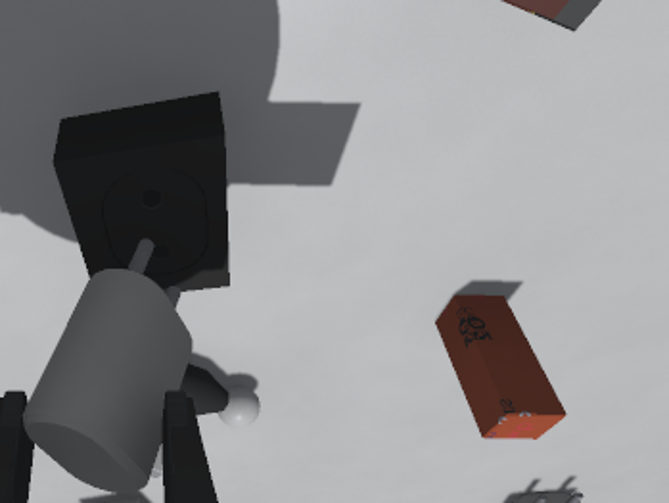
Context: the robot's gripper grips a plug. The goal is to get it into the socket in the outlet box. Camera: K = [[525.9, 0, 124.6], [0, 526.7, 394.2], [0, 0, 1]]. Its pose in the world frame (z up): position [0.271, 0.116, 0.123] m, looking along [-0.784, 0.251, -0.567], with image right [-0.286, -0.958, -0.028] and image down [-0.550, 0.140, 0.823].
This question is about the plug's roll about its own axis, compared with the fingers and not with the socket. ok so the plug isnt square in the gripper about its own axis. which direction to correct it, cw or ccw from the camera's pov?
cw

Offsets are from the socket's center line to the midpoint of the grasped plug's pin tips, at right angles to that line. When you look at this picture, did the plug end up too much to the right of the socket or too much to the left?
right

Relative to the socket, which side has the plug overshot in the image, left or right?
Right

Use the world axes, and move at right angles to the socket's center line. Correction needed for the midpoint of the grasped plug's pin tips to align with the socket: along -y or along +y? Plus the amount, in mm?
-y, 0.8 mm

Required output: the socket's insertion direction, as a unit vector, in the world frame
[0.00, 0.00, -1.00]

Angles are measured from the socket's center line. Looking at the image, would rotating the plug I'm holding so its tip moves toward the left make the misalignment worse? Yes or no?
No

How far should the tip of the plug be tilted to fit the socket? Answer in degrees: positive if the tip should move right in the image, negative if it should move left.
-17°

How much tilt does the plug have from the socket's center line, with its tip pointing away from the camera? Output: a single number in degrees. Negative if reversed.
-3

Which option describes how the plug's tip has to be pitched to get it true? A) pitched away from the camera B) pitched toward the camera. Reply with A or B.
A

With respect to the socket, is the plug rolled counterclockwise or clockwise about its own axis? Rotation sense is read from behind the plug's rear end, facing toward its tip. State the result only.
Counterclockwise

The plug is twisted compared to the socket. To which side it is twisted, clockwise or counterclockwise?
Counterclockwise

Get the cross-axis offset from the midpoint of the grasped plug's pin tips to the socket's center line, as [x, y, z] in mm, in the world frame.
[10.1, -0.8, 0.0]

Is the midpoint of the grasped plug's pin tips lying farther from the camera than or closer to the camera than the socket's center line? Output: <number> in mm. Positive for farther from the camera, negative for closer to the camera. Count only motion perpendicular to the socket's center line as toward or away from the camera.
10.0

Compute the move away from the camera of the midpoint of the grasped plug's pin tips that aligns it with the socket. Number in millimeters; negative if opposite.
-10.0

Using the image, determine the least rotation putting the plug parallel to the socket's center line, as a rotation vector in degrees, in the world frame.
[17, -1, 0]
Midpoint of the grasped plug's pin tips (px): (161, 267)
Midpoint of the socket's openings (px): (156, 227)
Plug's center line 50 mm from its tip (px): (106, 404)
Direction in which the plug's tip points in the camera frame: [0.32, -0.82, 0.48]
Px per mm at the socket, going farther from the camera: 2.8
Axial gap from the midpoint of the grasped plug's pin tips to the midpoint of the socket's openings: 6.2 mm
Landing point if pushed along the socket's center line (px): (161, 253)
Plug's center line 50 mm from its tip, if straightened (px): (164, 406)
